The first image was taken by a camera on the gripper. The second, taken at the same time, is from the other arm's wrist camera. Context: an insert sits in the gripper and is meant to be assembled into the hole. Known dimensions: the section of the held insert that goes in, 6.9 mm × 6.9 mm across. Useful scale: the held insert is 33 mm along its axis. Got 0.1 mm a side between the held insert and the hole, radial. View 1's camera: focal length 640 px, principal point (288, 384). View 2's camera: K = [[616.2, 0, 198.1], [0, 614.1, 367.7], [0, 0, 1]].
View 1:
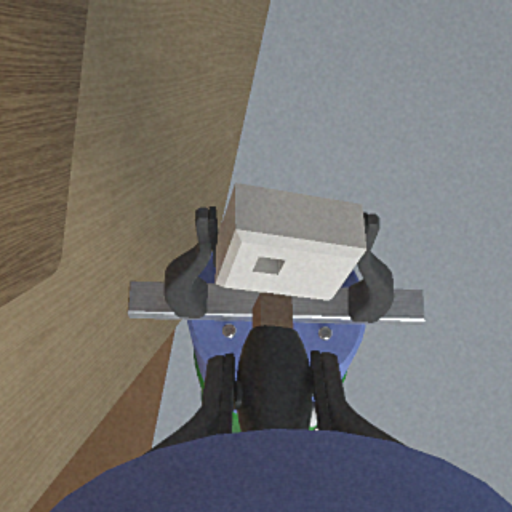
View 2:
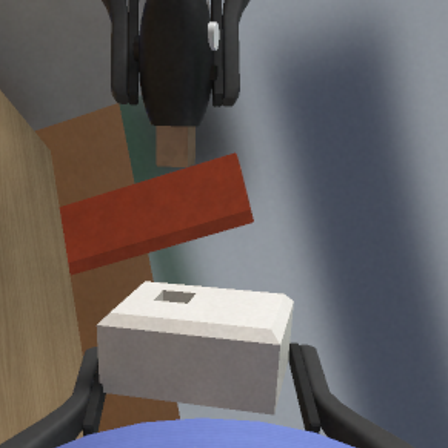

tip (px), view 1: (271, 301)
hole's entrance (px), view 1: (268, 265)
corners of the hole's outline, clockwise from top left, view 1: (258, 256), (285, 260), (278, 275), (251, 271)
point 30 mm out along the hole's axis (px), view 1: (271, 372)
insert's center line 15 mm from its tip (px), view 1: (273, 365)
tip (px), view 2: (175, 165)
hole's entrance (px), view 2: (175, 296)
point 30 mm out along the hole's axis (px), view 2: (176, 139)
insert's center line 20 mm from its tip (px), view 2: (176, 63)
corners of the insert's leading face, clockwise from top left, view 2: (156, 166), (165, 162), (195, 164), (187, 167)
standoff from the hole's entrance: 23 mm
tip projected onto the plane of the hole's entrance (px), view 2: (175, 268)
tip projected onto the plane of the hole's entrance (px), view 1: (268, 212)
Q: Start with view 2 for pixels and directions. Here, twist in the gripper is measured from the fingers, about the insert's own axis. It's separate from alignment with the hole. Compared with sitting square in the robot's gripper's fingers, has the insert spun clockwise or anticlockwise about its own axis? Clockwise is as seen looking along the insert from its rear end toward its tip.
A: clockwise
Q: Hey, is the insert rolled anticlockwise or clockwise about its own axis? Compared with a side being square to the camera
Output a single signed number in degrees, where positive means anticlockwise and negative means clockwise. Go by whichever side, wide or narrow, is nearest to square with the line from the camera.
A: -15
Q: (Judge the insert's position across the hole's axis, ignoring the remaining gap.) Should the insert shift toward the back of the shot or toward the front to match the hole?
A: Toward the front
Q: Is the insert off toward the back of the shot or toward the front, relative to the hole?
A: Toward the back
